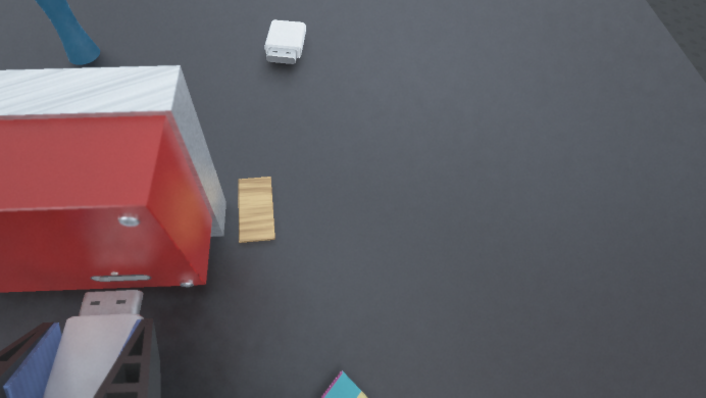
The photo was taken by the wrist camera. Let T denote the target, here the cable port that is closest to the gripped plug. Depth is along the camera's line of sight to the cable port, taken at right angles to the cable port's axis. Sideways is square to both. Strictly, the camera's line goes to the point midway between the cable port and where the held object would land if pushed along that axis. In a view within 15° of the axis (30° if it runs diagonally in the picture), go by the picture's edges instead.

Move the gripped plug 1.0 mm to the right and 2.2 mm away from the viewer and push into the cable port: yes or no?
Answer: No. That move goes the wrong way. Swing the gripped plug's tail end 2.8° away from the viewer, pivoting on its tip. Shift the gripped plug 1.0 mm to the right and 2.2 mm toward the viewer. Then slide it straight in.

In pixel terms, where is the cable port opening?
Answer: [121, 277]

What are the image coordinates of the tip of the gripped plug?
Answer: [114, 293]

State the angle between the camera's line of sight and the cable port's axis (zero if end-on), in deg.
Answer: 75.2

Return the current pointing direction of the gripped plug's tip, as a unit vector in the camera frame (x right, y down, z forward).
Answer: [-0.05, -0.79, 0.61]

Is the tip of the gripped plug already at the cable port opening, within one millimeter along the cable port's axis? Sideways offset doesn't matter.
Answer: no

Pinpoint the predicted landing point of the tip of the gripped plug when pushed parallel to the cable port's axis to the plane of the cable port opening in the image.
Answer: [117, 279]

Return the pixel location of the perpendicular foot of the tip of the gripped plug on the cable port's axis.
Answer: [118, 291]

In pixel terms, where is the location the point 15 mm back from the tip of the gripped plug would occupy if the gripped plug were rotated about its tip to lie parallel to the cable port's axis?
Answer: [102, 343]

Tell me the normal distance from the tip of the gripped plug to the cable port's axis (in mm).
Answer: 2.4
